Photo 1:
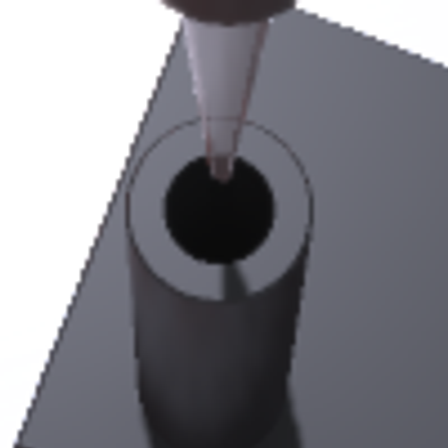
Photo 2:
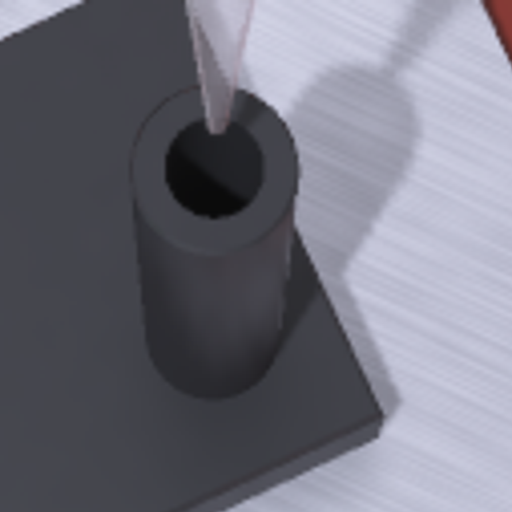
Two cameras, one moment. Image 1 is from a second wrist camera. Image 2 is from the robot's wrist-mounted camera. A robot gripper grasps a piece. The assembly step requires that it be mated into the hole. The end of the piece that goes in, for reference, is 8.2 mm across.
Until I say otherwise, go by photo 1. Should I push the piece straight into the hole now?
Yes. It's lined up and straight, so guide it straight in.
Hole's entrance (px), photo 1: [219, 209]
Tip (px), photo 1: [221, 170]
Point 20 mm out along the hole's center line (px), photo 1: [223, 99]
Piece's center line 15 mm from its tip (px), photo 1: [223, 83]
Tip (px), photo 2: [217, 125]
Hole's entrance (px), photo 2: [214, 168]
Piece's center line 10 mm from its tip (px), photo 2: [218, 71]
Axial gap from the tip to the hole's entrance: 8.3 mm
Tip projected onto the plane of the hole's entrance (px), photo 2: [216, 165]
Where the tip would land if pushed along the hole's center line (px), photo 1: [219, 213]
